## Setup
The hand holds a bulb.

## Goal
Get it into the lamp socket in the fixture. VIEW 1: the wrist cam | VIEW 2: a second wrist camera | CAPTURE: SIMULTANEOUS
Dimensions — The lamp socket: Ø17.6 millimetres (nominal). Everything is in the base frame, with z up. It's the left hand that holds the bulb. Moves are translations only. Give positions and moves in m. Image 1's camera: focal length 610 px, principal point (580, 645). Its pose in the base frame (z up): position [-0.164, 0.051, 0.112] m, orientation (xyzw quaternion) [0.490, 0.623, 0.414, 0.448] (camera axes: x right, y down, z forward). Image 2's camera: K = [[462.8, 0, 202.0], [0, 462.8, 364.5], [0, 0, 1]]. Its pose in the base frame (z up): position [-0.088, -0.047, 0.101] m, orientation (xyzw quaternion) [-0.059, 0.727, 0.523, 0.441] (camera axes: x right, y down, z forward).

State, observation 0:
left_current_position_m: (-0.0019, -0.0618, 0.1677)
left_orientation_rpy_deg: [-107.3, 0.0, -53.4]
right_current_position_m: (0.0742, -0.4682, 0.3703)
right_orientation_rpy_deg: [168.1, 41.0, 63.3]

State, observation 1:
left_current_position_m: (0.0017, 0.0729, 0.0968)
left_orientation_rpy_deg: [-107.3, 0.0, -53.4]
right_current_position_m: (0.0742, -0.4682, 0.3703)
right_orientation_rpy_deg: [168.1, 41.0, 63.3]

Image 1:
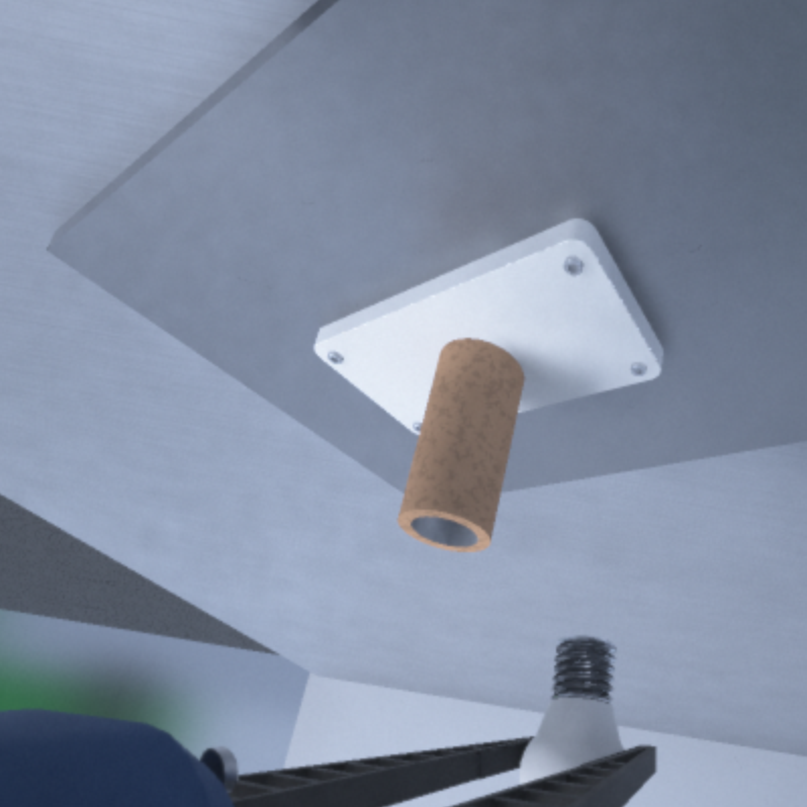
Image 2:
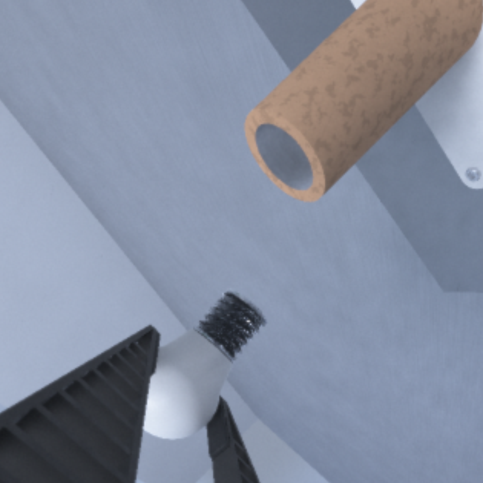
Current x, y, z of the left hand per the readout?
(0.0017, 0.0729, 0.0968)
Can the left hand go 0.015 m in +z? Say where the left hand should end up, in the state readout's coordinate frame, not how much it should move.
(0.0017, 0.0729, 0.1118)
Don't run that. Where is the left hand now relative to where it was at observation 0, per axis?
(0.0036, 0.1347, -0.0709)
